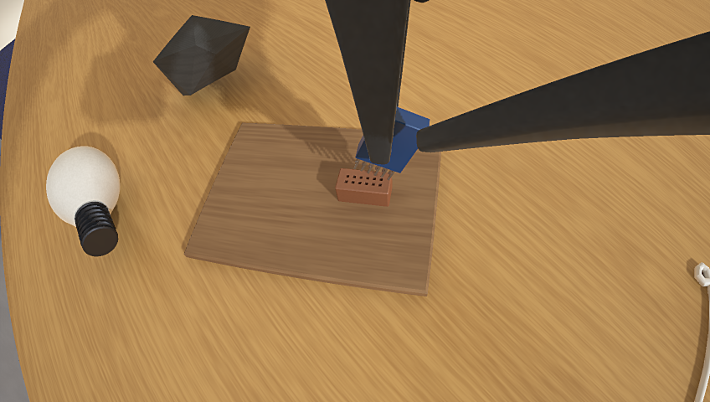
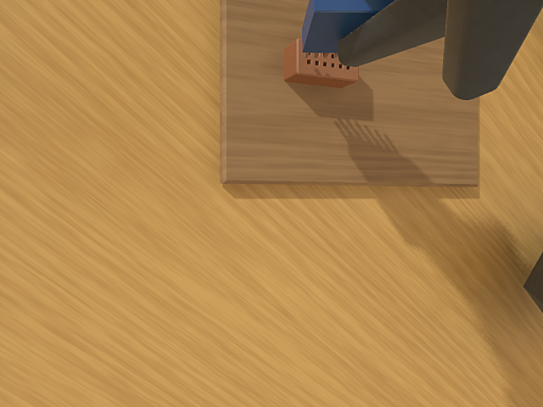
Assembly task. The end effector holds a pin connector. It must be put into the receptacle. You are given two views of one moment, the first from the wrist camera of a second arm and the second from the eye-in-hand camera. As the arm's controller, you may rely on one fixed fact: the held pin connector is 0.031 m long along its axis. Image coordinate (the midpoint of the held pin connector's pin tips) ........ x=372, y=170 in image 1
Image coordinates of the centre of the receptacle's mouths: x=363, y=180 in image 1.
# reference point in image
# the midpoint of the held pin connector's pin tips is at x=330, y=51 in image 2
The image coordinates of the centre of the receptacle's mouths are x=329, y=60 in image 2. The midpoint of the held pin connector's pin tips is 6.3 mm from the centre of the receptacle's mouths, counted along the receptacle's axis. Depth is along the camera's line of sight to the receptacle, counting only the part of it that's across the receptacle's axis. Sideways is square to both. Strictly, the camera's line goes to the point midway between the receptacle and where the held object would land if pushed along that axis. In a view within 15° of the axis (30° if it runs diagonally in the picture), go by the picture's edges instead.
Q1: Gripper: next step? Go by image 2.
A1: Swing the pin connector's rear end 12° toward the bottom of the picture and 18° further from the camera, pivoting on its tip. Move the pin connector 1.9 mm toward the bottom of the picture and 3.0 mm further from the camera. Then guide it straight in.
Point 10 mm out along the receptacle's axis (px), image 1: x=361, y=163
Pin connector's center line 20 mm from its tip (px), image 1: x=391, y=137
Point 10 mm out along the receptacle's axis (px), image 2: x=349, y=49
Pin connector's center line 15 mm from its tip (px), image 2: x=340, y=29
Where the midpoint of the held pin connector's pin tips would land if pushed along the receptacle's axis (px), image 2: x=318, y=58
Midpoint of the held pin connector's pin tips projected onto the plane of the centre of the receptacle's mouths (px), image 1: x=373, y=181

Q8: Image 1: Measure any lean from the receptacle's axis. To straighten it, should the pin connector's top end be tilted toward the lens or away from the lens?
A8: Away from the lens, 7 degrees.

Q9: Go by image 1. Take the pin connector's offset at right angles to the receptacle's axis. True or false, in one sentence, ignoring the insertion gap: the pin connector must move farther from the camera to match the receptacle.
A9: True, it must move farther from the camera.

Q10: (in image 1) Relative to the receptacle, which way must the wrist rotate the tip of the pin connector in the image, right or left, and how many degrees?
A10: Right, 21 degrees

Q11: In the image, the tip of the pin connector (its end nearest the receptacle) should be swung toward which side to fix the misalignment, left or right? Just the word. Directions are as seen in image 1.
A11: right
